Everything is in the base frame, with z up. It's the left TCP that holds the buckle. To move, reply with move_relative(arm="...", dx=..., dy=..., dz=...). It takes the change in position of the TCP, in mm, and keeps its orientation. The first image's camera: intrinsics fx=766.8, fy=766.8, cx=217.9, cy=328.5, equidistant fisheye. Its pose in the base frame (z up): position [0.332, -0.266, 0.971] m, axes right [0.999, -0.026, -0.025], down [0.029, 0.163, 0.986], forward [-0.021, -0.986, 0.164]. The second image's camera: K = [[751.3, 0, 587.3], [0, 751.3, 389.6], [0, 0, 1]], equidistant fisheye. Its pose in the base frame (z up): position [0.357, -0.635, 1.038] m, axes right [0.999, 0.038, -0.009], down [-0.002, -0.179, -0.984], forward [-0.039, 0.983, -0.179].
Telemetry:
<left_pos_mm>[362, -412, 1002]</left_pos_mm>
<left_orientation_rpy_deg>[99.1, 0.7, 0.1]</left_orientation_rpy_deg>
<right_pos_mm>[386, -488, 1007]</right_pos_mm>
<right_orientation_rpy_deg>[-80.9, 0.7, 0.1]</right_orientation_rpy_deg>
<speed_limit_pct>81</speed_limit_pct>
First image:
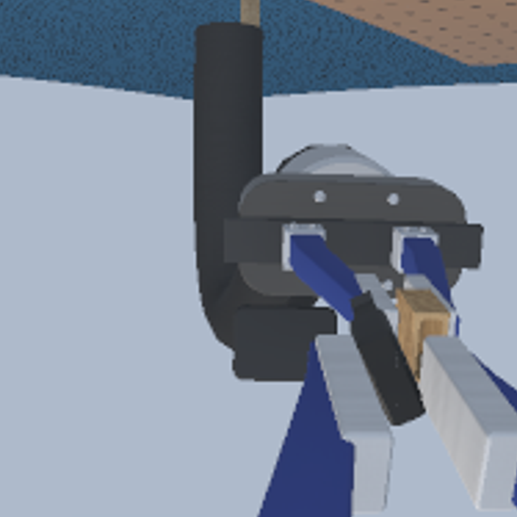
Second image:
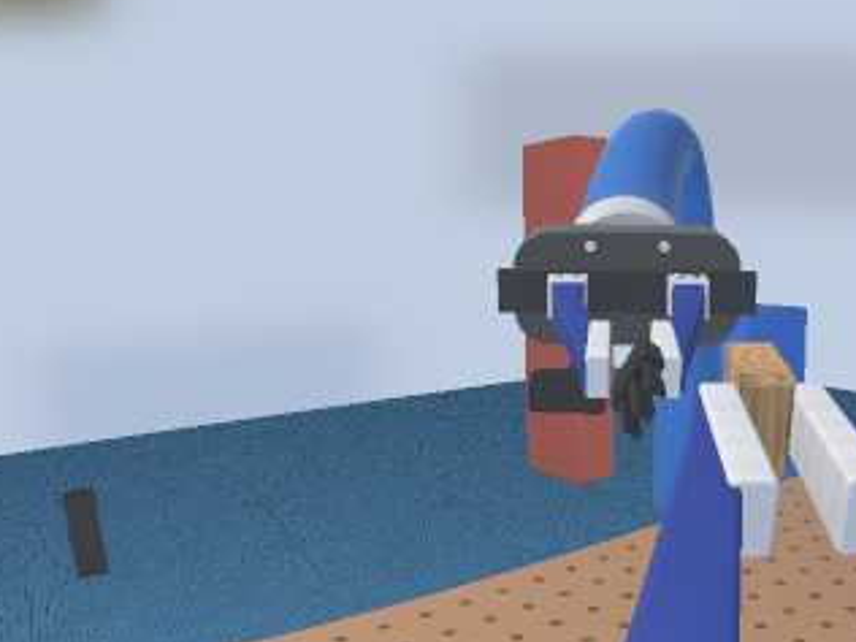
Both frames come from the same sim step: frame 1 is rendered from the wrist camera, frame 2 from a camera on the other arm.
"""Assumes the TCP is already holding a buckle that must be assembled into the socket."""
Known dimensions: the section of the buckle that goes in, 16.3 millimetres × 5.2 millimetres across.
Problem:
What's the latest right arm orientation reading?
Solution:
[-80.9, 0.7, 0.1]
